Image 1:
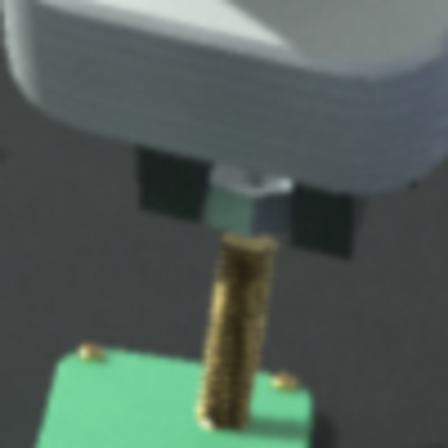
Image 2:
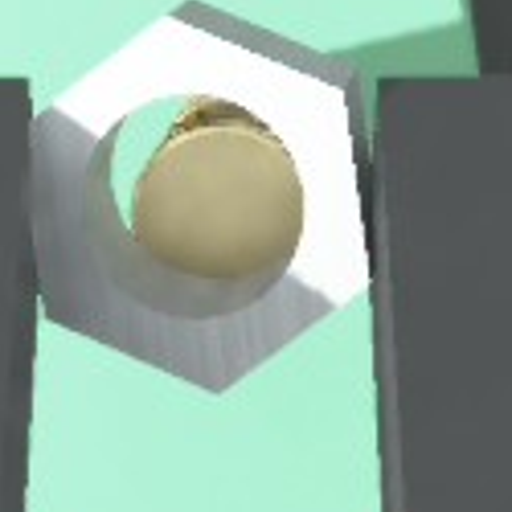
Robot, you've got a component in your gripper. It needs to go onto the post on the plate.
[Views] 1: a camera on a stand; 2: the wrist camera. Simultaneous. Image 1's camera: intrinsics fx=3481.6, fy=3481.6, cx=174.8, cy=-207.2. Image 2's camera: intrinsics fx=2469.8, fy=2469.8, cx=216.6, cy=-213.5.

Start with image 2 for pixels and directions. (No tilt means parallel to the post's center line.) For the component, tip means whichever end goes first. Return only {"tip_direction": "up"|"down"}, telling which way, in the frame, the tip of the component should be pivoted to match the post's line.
{"tip_direction": "down"}

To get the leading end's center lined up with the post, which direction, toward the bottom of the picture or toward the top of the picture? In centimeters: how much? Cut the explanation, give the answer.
down, 0.27 cm

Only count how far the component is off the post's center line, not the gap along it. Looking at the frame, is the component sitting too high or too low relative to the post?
Too high

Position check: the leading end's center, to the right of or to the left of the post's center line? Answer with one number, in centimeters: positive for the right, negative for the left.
-0.01

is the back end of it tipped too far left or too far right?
left

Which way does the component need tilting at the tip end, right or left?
Left

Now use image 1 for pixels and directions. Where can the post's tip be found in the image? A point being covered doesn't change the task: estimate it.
(249, 240)

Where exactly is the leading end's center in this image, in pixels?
(253, 218)

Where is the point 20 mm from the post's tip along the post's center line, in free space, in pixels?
(264, 137)

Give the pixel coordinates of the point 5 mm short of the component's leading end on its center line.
(254, 193)

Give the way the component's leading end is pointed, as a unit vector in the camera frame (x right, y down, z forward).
[-0.02, 0.96, 0.29]

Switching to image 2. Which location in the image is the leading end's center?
(216, 173)

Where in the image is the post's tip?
(221, 217)

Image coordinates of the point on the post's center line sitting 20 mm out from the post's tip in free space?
(203, 277)

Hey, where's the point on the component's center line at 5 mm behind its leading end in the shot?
(202, 192)

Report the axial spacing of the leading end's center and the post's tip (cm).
0.33 cm

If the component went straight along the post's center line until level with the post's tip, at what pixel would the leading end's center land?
(219, 166)

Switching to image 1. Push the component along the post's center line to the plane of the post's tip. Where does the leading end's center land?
(251, 235)
